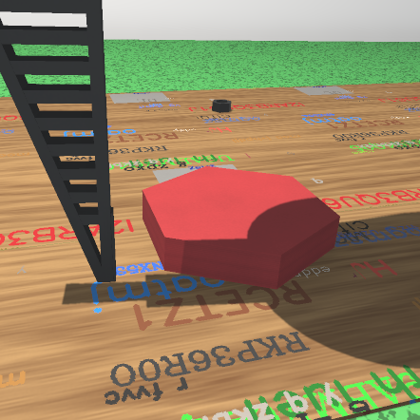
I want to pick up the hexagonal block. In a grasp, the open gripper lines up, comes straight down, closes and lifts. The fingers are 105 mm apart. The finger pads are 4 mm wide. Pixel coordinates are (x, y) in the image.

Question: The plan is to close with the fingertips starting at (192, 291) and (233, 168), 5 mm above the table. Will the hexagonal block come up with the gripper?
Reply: Yes
